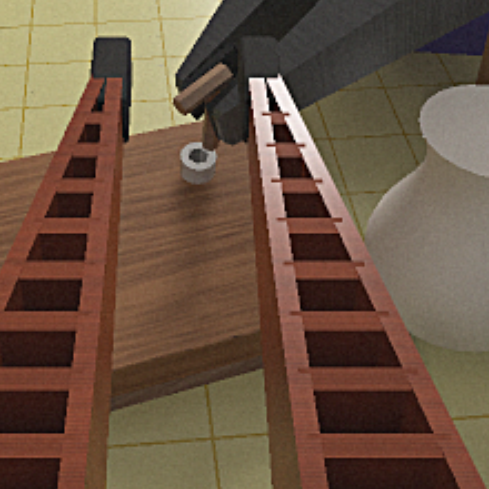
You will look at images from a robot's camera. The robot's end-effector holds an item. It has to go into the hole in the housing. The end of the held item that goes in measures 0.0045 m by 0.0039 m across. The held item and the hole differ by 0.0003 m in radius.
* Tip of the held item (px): [209, 144]
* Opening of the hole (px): [198, 155]
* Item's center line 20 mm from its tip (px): [214, 104]
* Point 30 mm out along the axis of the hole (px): [205, 67]
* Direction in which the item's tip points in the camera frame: [-0.02, 0.53, 0.85]
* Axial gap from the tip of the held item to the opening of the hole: 3.3 mm
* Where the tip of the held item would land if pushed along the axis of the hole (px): [209, 153]

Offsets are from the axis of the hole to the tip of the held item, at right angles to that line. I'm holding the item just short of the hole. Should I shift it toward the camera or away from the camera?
I should shift it toward the camera.

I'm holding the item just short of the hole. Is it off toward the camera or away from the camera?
It's off away from the camera.

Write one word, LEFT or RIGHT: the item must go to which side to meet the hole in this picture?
LEFT

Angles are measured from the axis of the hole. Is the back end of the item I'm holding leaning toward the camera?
Yes.

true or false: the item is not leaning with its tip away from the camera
false
